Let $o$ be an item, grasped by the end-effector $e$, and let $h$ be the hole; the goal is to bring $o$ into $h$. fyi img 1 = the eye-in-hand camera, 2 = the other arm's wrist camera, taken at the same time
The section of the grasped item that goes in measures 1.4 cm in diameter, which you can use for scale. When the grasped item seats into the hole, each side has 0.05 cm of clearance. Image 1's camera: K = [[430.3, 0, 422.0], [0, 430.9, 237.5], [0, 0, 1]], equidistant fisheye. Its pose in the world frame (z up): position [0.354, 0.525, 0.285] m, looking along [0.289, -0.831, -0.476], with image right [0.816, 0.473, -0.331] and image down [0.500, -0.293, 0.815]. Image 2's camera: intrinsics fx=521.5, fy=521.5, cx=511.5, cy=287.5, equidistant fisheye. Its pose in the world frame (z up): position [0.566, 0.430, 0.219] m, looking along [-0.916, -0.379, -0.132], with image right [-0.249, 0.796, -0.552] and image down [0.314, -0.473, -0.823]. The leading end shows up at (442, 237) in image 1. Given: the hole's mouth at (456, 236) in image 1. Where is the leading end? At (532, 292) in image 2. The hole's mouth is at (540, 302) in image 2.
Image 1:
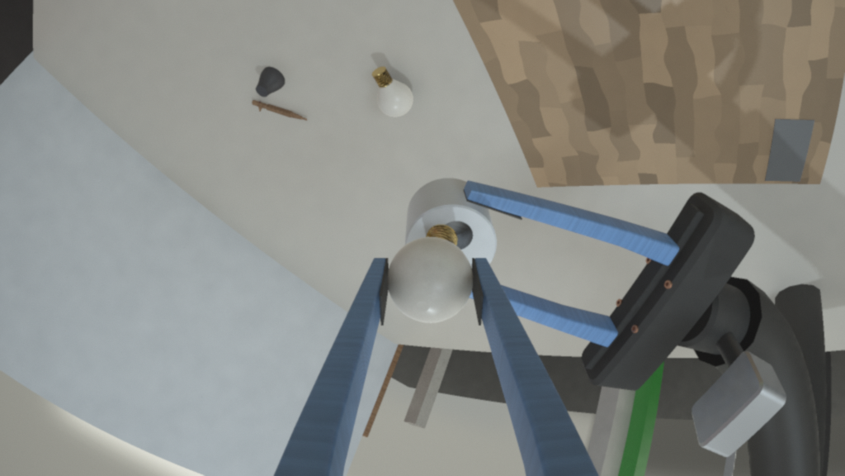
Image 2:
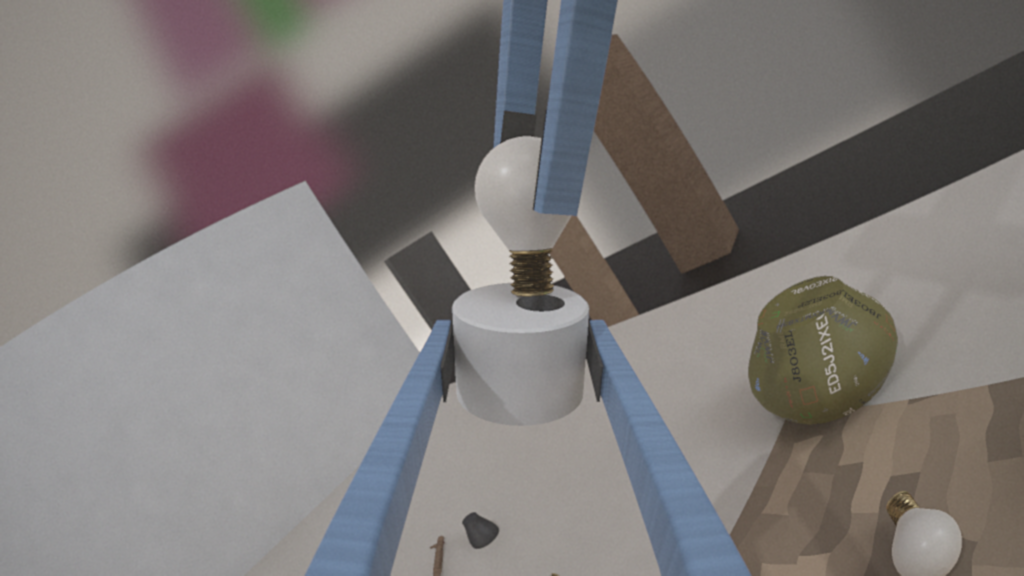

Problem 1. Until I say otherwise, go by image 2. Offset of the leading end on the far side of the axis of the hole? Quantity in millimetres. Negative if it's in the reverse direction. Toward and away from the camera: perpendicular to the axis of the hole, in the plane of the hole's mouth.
6

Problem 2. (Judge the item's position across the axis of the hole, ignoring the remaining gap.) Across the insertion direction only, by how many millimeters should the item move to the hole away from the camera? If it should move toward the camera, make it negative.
-6 mm

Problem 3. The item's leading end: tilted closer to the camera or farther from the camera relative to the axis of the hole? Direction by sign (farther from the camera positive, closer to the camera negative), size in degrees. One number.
-9

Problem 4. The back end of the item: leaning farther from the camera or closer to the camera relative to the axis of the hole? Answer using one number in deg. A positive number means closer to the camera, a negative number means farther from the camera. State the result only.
-9

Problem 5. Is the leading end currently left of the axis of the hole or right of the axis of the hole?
left

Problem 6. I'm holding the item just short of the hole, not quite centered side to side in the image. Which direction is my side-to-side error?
Leftward.
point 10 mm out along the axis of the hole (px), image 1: (457, 247)
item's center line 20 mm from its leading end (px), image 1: (435, 262)
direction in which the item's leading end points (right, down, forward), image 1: [0.17, -0.49, 0.85]
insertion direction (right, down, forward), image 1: [0.00, -0.50, 0.86]
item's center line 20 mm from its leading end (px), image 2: (529, 228)
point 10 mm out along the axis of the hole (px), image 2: (541, 271)
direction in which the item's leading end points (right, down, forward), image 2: [0.06, 0.98, 0.17]
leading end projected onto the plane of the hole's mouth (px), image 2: (532, 296)
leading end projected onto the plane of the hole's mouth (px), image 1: (441, 236)

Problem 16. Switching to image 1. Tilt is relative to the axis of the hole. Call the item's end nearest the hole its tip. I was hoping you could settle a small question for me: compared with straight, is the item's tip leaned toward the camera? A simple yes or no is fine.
No

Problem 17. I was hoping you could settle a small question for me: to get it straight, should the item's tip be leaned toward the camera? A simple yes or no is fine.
Yes
